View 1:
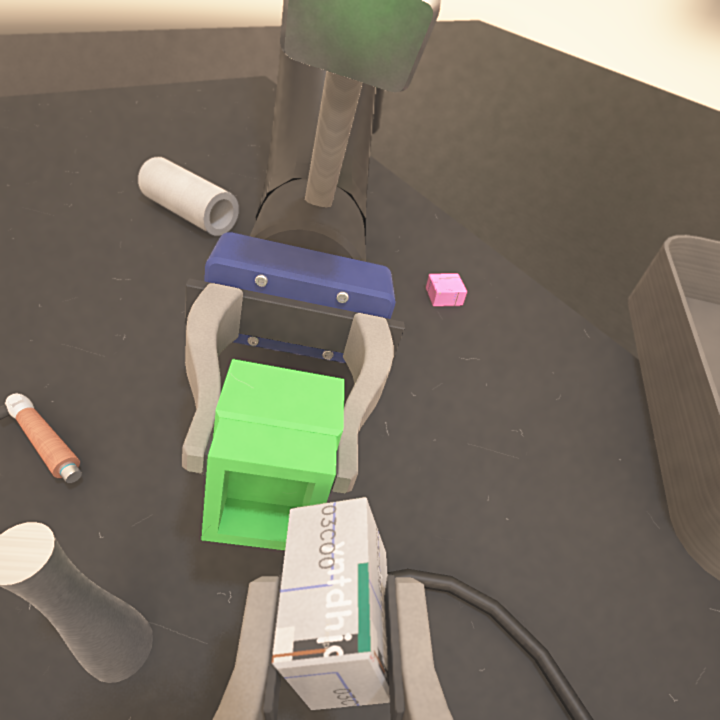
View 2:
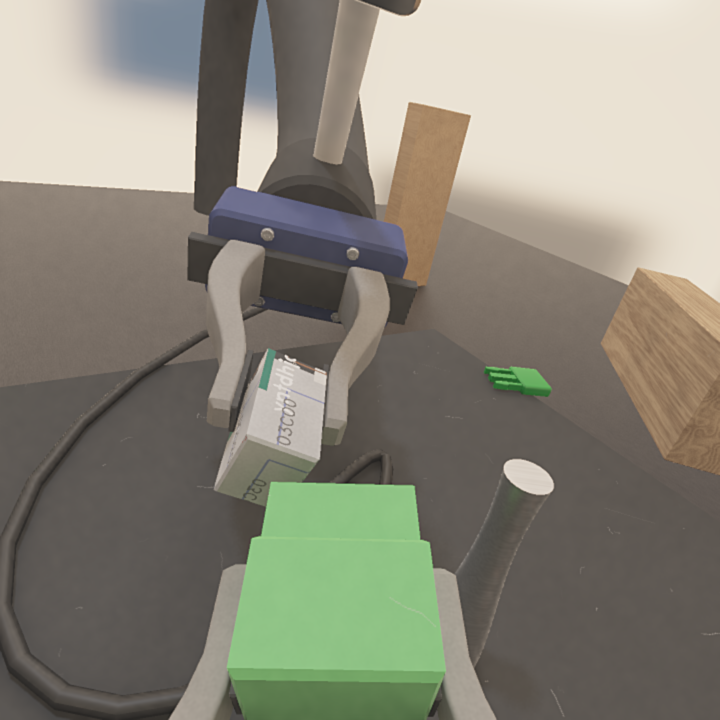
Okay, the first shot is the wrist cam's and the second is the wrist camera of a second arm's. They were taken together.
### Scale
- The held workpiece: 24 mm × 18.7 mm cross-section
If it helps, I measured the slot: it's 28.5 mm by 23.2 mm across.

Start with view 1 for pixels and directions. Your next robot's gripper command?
Turn the held workpiece 27° clockwise, as seen from its tail end. Move the held workpiece 20 mm left and 7 mm to the far side. Then slide it straight in.

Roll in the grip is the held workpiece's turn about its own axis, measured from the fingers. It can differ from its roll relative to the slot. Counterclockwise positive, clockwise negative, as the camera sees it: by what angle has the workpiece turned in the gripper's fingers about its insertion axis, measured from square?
15°

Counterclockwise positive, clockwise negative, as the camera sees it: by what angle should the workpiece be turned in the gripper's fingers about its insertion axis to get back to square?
-15°
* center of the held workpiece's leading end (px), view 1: (340,529)
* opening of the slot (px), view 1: (264,509)
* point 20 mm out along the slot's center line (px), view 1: (251,581)
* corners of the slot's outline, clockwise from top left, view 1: (224,470), (315,483), (297,543), (217,533)
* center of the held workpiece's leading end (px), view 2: (264,477)
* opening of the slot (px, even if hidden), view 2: (341,530)
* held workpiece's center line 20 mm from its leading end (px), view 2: (275,419)
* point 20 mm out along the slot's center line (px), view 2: (343,466)
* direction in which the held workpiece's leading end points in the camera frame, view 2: [0.00, 0.62, -0.79]
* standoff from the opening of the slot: 9 mm
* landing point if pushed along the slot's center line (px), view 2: (258,507)
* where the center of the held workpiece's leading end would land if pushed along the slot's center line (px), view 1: (341,500)
